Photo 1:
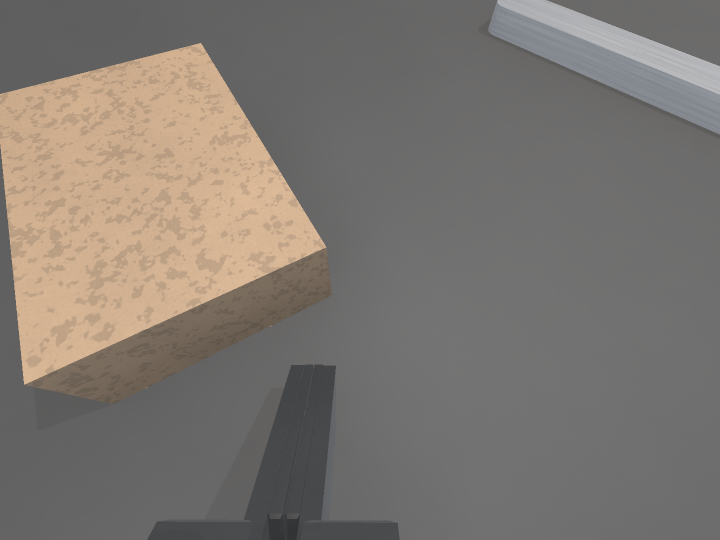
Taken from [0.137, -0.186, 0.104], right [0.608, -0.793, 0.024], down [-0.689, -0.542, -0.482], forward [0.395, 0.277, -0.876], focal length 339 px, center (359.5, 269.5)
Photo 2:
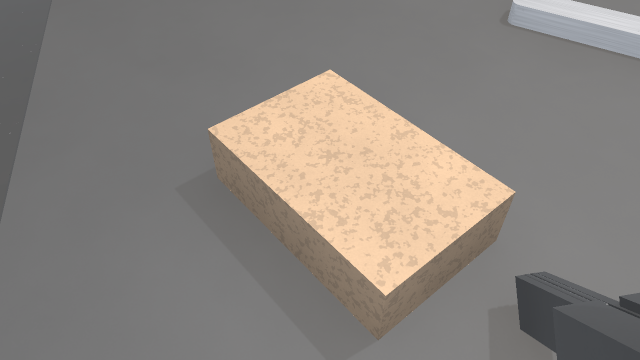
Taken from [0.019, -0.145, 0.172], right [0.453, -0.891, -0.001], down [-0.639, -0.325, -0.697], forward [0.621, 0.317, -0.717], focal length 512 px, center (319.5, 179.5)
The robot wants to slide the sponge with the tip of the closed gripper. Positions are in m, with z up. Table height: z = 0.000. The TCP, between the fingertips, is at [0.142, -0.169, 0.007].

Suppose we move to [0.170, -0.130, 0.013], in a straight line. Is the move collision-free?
No.
